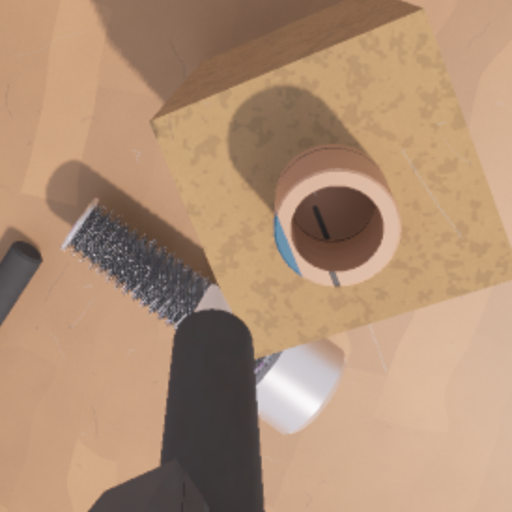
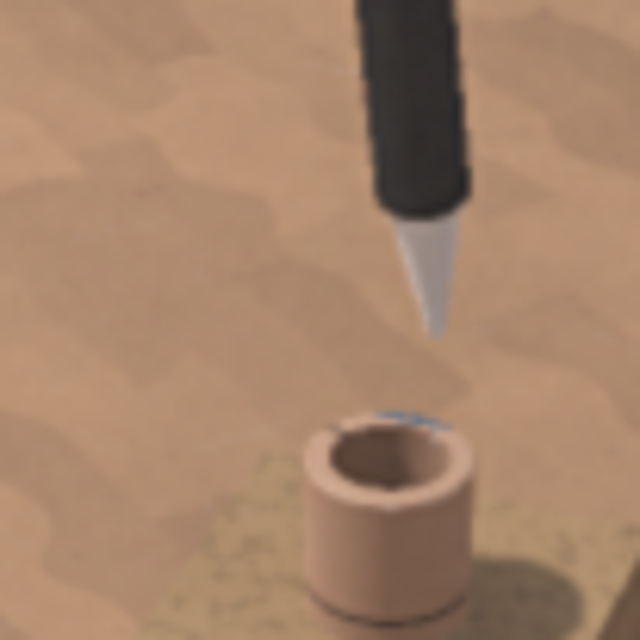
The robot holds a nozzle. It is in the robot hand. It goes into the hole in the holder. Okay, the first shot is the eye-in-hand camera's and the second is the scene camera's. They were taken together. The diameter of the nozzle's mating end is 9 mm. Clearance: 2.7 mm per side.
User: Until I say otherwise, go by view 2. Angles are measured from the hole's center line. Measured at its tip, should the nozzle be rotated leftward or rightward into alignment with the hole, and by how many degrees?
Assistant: Leftward, 5.9°
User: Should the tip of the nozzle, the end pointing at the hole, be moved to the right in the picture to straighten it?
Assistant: No
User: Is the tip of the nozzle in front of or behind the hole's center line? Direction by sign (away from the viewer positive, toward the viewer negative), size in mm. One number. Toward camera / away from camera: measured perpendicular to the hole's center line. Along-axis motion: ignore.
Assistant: 20.5
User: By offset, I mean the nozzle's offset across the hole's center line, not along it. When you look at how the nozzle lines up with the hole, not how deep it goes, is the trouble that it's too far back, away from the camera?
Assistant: Yes
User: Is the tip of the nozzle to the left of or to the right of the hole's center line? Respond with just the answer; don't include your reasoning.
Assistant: Right
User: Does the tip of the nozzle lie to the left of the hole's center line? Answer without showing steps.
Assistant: No
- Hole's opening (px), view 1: [336, 229]
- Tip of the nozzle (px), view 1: [214, 289]
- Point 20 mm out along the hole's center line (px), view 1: [343, 269]
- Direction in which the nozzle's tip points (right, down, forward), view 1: [0.16, -0.34, 0.93]
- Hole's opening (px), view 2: [390, 456]
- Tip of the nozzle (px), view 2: [437, 333]
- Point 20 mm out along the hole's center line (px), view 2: [392, 307]
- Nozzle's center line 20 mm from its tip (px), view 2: [422, 186]
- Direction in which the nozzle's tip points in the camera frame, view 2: [0.10, 0.79, 0.61]
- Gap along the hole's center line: 4.2 mm
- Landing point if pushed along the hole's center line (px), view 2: [436, 364]
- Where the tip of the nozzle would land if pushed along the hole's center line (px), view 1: [216, 280]
